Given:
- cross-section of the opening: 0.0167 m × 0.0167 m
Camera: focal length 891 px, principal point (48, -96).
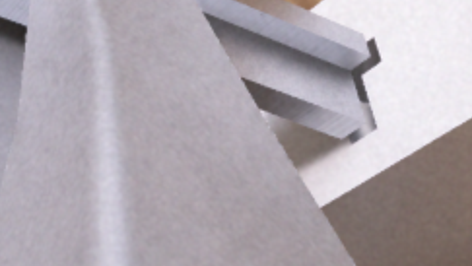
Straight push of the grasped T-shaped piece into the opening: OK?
Yes. It's lined up and straight, so slide it straight in.
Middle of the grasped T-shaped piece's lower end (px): (344, 92)
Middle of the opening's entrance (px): (352, 96)
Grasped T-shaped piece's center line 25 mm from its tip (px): (236, 51)
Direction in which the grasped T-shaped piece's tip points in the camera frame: [0.86, 0.36, 0.36]
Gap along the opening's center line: 2.1 mm
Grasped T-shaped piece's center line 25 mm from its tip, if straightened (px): (236, 50)
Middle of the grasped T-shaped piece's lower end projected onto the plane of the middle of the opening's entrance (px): (352, 96)
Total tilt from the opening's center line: 0.3 deg
